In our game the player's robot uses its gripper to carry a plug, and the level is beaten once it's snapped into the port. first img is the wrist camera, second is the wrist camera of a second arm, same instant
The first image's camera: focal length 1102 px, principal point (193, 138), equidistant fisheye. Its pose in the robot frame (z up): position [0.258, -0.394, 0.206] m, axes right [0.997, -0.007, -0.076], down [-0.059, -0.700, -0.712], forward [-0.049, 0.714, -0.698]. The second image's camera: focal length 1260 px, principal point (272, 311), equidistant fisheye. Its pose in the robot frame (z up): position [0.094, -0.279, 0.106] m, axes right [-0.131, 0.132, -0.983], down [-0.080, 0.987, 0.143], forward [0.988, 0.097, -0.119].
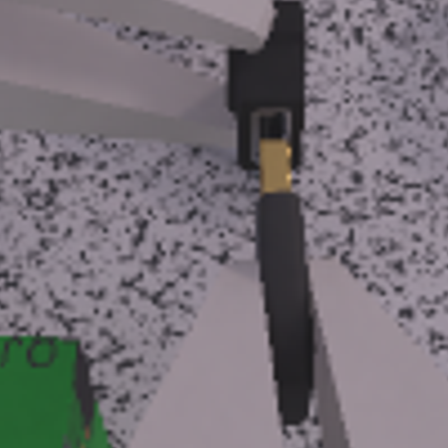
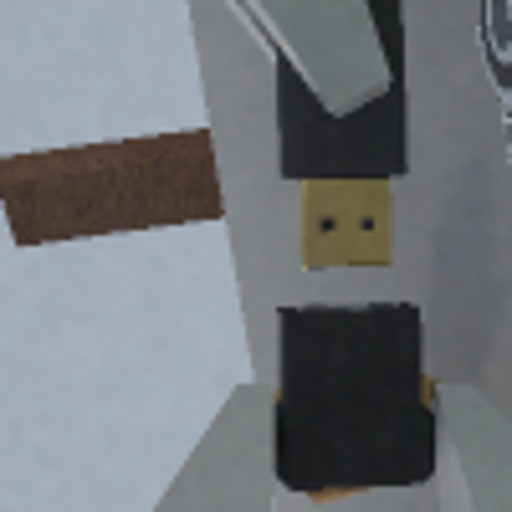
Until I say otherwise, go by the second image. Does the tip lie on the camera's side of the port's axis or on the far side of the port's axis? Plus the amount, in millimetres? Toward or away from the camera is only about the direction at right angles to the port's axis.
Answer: 0 mm
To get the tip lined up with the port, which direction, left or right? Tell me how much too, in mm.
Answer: 0 mm
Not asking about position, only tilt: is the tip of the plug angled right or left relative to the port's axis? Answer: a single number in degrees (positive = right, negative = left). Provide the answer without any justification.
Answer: 0
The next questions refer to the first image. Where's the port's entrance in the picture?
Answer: (271, 136)
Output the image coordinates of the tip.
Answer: (273, 163)
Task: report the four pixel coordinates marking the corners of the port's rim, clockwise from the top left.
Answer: (257, 113), (286, 112), (284, 159), (256, 160)
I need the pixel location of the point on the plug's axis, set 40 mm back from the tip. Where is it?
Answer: (288, 378)
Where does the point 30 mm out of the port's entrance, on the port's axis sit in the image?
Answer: (282, 287)
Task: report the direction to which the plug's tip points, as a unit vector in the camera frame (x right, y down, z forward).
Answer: [-0.01, -0.77, 0.64]
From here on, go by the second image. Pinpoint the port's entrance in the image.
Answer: (347, 307)
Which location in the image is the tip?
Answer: (346, 266)
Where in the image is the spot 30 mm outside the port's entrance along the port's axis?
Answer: (340, 87)
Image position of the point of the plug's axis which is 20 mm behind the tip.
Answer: (342, 119)
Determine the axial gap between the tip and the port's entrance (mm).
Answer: 6 mm
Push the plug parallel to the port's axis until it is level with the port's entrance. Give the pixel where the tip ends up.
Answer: (347, 307)
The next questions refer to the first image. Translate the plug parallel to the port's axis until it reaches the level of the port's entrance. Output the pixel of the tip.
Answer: (271, 136)
